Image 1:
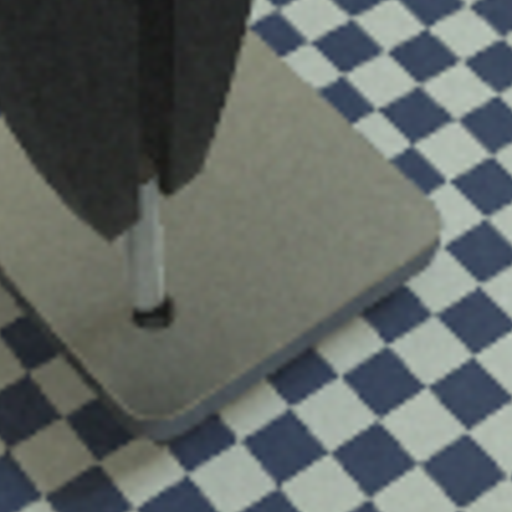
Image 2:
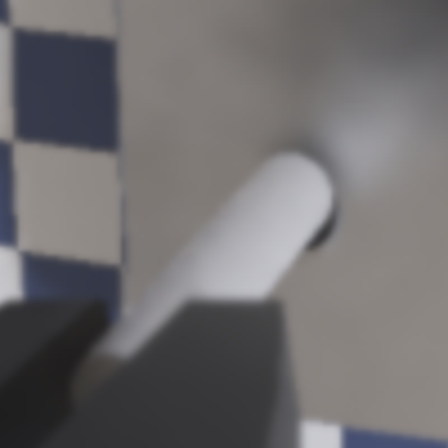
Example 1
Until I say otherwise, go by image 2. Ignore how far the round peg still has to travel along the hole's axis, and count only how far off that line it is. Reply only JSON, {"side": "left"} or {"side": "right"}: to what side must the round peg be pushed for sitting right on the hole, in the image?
{"side": "left"}

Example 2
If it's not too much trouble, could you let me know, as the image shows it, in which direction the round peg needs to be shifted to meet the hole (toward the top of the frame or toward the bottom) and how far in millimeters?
Toward the bottom of the frame, 2.3 mm

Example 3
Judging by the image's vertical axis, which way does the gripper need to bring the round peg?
Down

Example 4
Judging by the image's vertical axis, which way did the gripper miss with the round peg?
Up
